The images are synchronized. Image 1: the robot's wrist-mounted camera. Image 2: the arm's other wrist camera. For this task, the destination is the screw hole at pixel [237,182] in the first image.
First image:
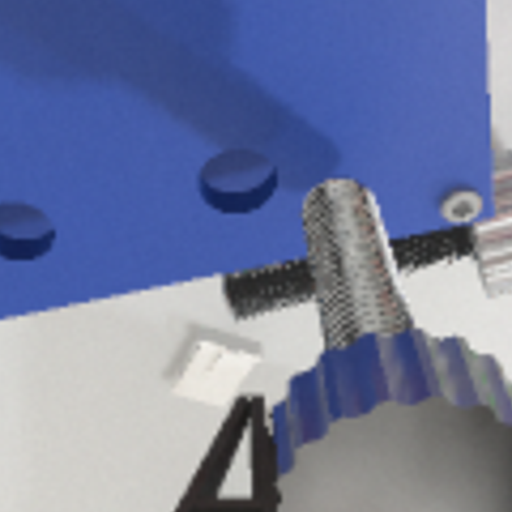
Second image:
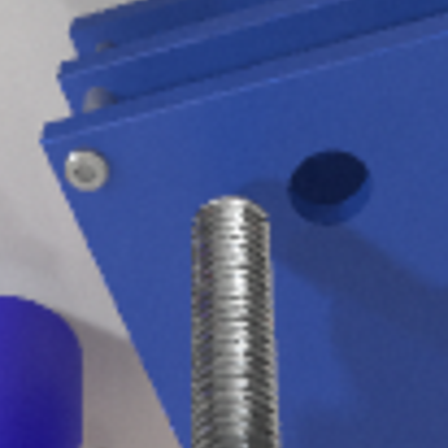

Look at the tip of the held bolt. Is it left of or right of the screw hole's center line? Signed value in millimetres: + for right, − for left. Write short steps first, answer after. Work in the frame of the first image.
Tip at (338, 209), screw hole at (237, 182)
Gap along the axis ≈ 8.3 mm
Pushed straight in, it lands at (332, 177)
Its miss has a component of 94.7 px right
Scale that way ≈ 6.14 px/mm
Offset = 94.7 / 6.14 = 15.4 mm
Final answer: 15.4
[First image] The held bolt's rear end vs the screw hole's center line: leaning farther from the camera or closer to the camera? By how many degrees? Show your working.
If it were straight, the held bolt would be seen about 39° from end-on
It's seen about 29° from end-on
Its rear end leans 39 - 29 = 10° closer to the camera, so its tip points farther from the camera
Final answer: 10° closer
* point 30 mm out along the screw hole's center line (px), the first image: (246, 309)
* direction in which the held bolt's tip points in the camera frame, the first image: [0.02, -0.61, 0.79]
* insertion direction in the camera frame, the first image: [0.00, -0.75, 0.66]
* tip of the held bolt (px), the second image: (230, 224)
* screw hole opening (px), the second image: (329, 189)
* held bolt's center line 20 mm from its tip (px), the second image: (232, 325)
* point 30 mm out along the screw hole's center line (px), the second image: (343, 308)
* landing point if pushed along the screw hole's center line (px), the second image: (230, 194)
